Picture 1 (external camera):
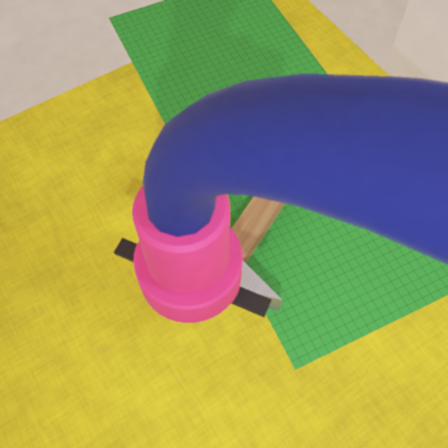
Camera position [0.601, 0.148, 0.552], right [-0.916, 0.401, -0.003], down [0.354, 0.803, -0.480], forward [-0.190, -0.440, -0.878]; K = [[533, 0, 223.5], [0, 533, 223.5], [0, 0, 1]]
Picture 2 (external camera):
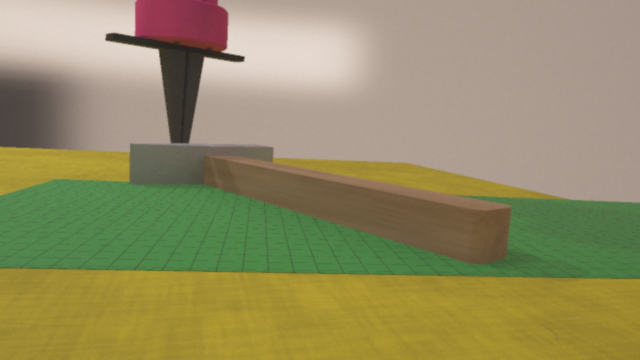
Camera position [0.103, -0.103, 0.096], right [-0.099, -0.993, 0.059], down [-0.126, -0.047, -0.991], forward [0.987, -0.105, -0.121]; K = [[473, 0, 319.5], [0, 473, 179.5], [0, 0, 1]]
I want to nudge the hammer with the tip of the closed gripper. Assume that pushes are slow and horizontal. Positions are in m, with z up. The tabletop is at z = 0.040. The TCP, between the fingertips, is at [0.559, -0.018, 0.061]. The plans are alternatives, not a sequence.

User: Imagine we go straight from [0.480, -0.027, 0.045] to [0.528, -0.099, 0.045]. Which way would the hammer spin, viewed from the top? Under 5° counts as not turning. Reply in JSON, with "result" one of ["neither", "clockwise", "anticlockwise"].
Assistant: {"result": "anticlockwise"}

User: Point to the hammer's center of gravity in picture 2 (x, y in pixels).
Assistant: [224, 165]

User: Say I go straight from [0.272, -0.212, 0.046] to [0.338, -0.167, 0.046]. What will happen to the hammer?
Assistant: It slides along with almost no turn.
